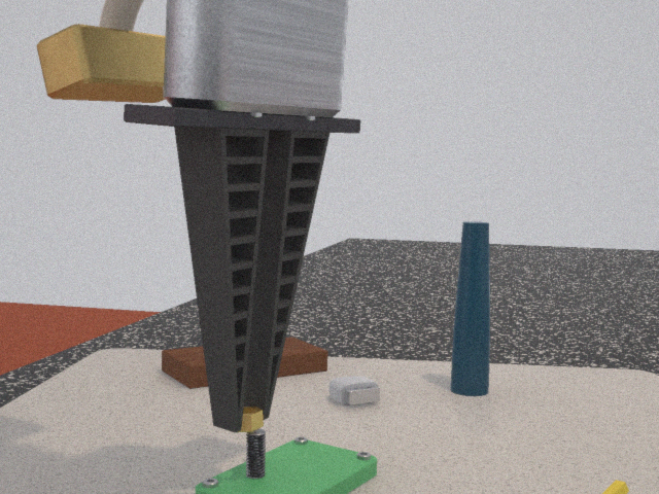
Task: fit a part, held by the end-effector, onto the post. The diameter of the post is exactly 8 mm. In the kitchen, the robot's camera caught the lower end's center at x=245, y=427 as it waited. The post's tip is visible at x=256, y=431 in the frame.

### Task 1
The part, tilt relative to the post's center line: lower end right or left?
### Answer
Right
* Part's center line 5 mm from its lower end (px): x=244, y=415
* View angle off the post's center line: 72°
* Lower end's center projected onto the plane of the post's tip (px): x=245, y=430
